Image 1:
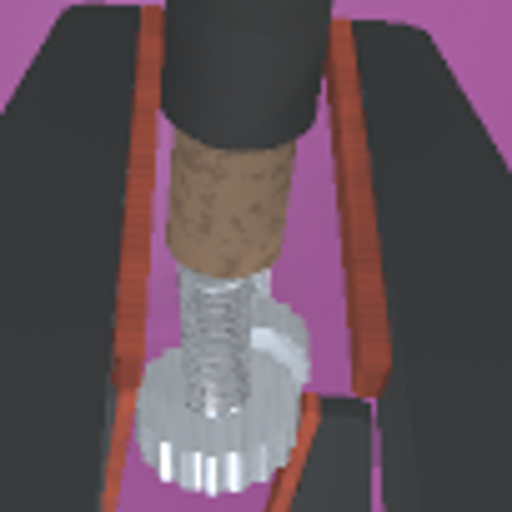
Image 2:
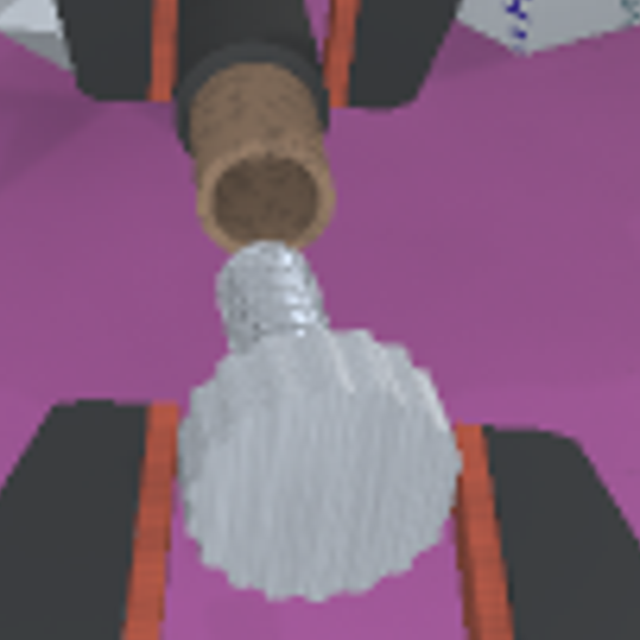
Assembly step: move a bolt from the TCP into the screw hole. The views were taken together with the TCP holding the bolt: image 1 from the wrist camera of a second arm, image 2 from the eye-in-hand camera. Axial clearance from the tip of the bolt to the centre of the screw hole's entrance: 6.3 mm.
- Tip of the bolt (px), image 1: (215, 263)
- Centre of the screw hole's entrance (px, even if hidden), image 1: (223, 241)
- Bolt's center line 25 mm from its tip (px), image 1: (216, 421)
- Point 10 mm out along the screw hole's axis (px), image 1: (216, 314)
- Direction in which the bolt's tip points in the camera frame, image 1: [-0.03, -0.85, -0.53]
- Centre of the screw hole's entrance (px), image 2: (265, 201)
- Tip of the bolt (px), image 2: (264, 281)
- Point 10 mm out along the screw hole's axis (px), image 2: (275, 265)
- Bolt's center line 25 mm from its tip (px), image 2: (321, 481)
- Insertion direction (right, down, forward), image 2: [-0.05, -0.66, 0.75]
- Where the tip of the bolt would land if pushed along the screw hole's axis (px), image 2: (258, 241)
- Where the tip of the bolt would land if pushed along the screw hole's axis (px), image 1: (220, 216)
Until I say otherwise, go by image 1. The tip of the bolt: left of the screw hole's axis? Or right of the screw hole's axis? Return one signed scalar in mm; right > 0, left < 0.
-0.6
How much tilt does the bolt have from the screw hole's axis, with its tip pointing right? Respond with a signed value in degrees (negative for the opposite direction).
-5
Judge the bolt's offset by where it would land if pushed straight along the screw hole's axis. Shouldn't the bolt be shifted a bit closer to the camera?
Yes
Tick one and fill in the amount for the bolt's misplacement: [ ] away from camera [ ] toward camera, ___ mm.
Away from camera, 3.8 mm
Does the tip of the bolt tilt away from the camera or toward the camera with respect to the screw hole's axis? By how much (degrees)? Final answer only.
Toward, 1 degree
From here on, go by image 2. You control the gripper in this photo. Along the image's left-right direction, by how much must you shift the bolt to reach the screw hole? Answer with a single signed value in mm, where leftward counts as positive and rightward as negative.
-1.1 mm
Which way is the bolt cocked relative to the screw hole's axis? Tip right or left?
Left
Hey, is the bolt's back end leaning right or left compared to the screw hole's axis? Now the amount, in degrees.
Right, 5 degrees
